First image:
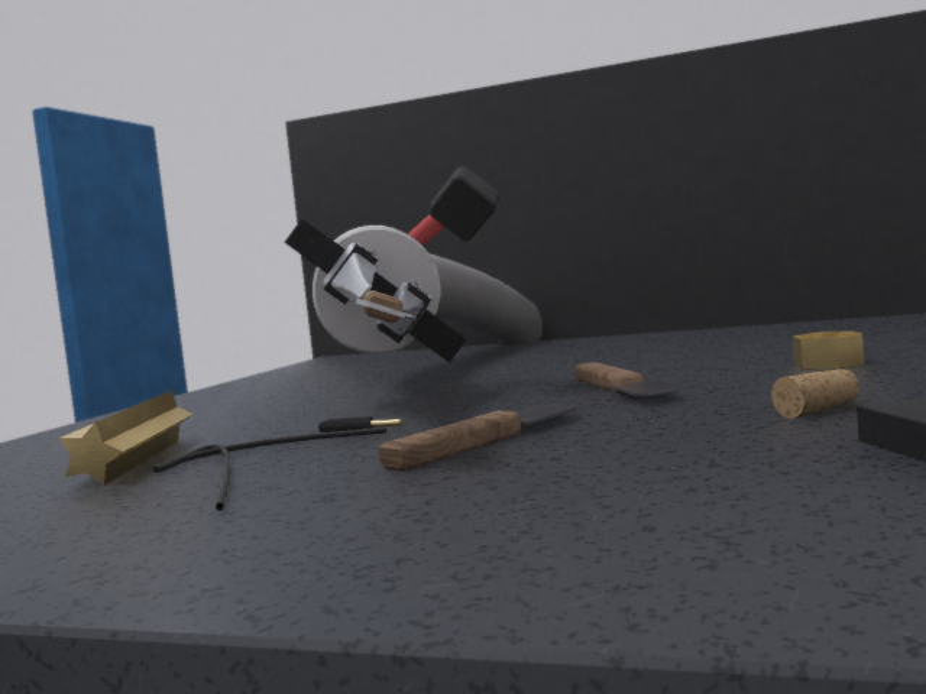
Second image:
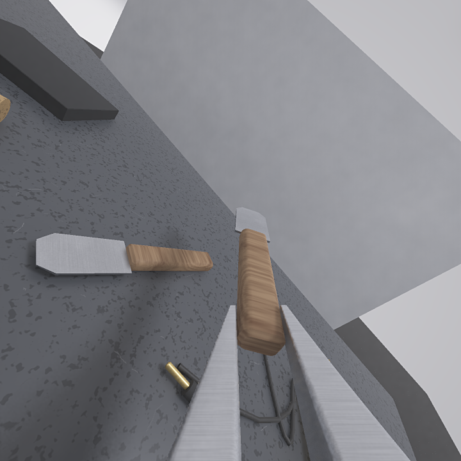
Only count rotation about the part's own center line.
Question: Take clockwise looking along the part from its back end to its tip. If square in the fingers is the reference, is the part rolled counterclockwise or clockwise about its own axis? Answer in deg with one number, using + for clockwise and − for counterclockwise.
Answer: +19
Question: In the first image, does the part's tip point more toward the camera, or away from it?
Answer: toward
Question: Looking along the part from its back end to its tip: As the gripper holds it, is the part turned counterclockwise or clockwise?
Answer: clockwise
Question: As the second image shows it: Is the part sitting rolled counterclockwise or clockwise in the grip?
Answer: clockwise
